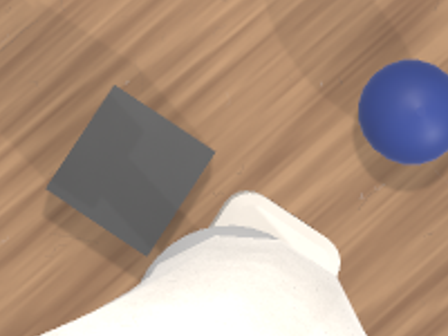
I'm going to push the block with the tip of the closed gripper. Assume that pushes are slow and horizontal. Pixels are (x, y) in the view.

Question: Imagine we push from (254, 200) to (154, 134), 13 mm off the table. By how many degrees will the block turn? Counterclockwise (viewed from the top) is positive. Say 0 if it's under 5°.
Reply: 35
